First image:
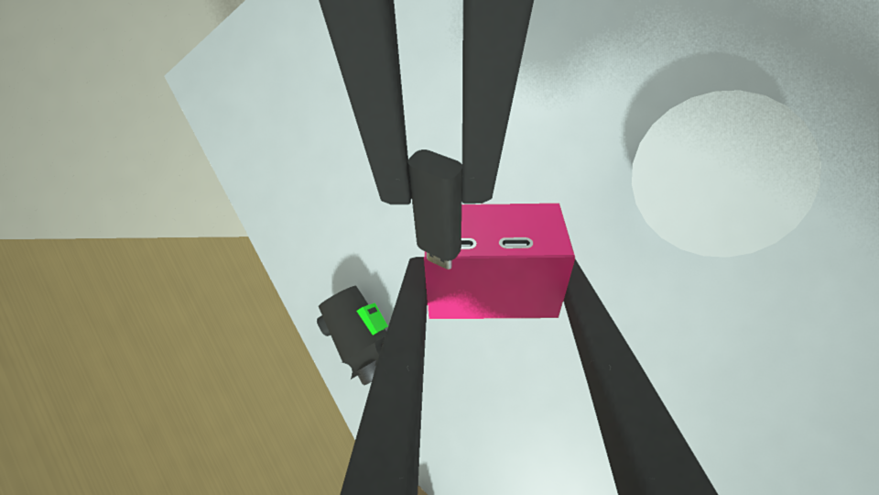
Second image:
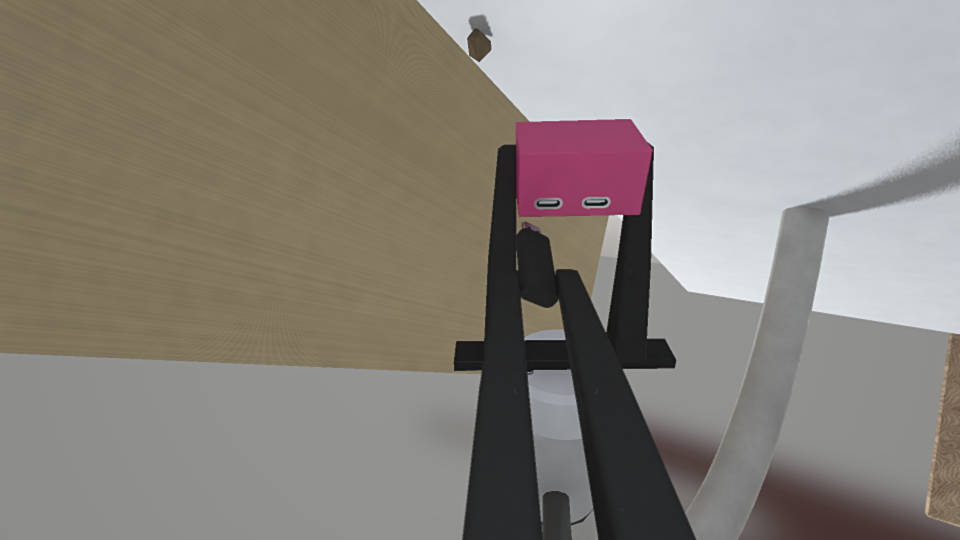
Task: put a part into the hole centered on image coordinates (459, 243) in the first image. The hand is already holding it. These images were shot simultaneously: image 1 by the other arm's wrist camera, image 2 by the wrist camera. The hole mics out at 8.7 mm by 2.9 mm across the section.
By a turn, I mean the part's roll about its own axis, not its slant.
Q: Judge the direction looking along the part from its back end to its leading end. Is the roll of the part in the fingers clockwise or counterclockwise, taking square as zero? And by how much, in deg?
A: Clockwise, 31°
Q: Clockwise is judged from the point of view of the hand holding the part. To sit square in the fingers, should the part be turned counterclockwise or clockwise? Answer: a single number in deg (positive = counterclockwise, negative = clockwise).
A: 31
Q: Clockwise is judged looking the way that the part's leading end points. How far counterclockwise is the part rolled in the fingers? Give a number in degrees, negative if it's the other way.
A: -31
